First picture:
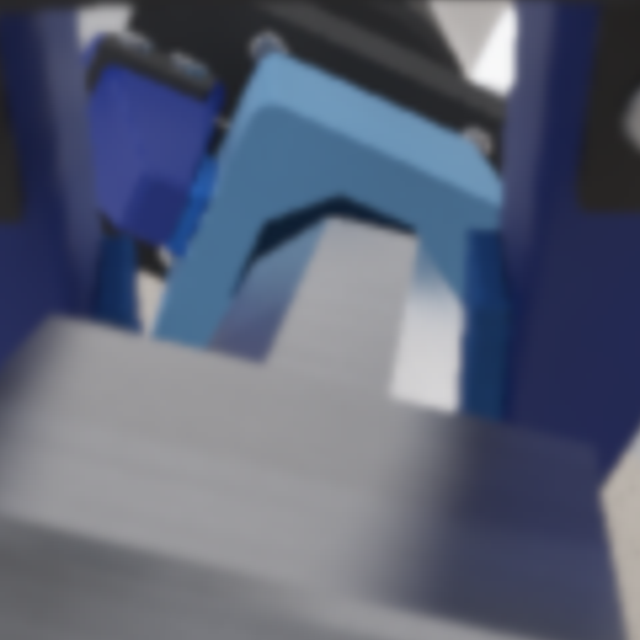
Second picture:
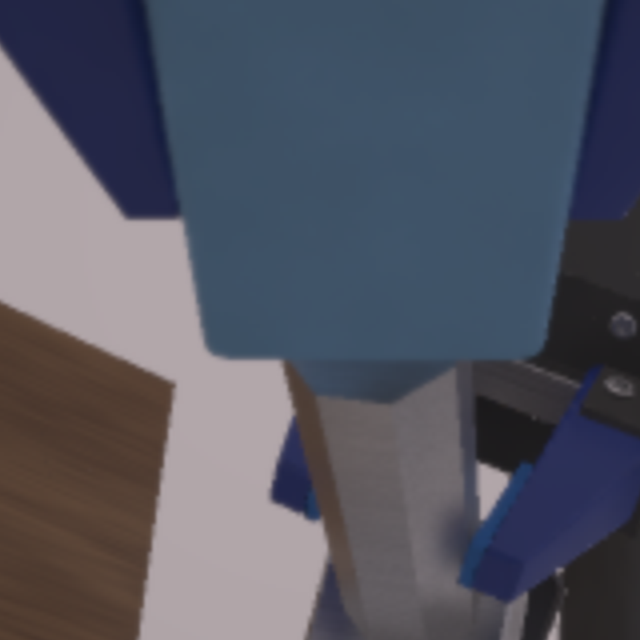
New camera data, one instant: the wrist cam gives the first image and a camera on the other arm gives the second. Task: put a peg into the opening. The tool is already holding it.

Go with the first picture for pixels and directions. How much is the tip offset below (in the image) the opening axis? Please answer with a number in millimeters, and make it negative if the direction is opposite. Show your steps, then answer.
Tip at (349, 329), opening at (336, 296)
Gap along the axis ≈ 22.3 mm
Pushed straight in, it lands at (343, 283)
Its miss has a component of 13.7 px toward the top of the picture
Scale that way ≈ 8.48 px/mm
Offset = 13.7 / 8.48 = 1.6 mm
=> -1.6
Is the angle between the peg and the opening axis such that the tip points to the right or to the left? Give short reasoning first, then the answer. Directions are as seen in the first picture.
Tip at (349, 329)
50 mm back along its center line: (304, 486)
If it were straight, that would be at (370, 487)
The difference has a component of 65.9 px to the left
At about 13.03 px/mm, that's 65.9 / 13.03 = 5.1 mm
Its rear end leans asin(5.1 / 50) = 6° that way, so its tip points to the right
=> Right
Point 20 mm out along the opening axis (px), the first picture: (340, 339)
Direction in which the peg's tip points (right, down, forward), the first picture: [0.10, -0.37, 0.93]
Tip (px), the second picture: (372, 326)
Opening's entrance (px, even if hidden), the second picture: (373, 224)
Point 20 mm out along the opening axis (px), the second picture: (373, 327)
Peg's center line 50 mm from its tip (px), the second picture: (402, 521)
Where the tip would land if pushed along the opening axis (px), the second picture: (372, 211)
